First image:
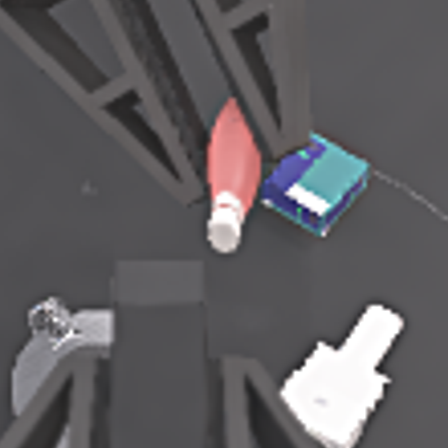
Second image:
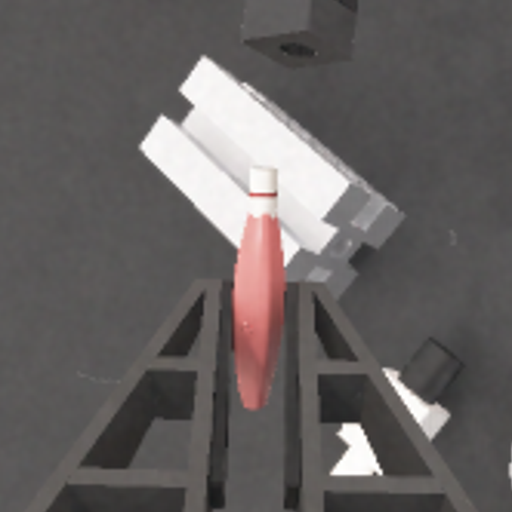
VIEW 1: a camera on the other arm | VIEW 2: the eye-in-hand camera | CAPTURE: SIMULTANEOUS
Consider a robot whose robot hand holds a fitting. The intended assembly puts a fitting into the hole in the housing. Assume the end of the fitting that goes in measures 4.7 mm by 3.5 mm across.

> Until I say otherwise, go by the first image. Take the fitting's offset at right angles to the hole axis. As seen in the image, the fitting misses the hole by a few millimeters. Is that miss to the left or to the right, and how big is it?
To the right, 7.8 mm
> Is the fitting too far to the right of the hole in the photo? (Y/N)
Y
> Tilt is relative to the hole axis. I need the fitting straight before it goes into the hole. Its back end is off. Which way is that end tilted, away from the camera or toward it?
Away from the camera.
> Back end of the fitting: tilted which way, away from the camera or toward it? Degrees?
Away from the camera, 16°
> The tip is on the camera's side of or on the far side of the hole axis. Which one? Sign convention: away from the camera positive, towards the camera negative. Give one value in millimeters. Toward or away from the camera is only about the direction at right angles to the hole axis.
6.7
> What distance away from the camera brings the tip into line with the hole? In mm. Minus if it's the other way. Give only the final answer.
-6.7
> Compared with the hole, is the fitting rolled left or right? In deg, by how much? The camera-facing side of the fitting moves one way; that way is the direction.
Unclear from this view: somewhere between 36° left and 4° left. A closer look or another angle would help.
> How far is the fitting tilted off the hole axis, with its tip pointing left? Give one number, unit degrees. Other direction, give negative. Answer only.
6
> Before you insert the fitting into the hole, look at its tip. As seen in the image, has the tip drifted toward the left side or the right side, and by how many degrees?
The left side, 6 degrees
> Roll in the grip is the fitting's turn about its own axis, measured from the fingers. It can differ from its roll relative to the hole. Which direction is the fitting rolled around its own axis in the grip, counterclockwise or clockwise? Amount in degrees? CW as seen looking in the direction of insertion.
Hard to tell from this view: probably between 8° counterclockwise and 41° counterclockwise. A closer look or another angle would help.
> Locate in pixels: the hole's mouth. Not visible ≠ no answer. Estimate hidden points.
(159, 292)
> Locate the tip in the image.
(223, 237)
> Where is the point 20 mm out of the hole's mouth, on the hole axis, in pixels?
(160, 162)
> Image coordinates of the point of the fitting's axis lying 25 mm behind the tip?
(239, 135)
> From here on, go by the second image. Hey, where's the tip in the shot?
(264, 168)
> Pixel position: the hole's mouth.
(297, 50)
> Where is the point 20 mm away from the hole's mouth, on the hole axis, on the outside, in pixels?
(282, 204)
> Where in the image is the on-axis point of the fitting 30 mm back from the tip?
(256, 373)
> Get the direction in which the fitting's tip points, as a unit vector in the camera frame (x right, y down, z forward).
[0.03, -0.97, -0.26]
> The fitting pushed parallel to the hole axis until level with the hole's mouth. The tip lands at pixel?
(273, 72)
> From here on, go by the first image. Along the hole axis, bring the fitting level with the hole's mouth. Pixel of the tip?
(226, 325)
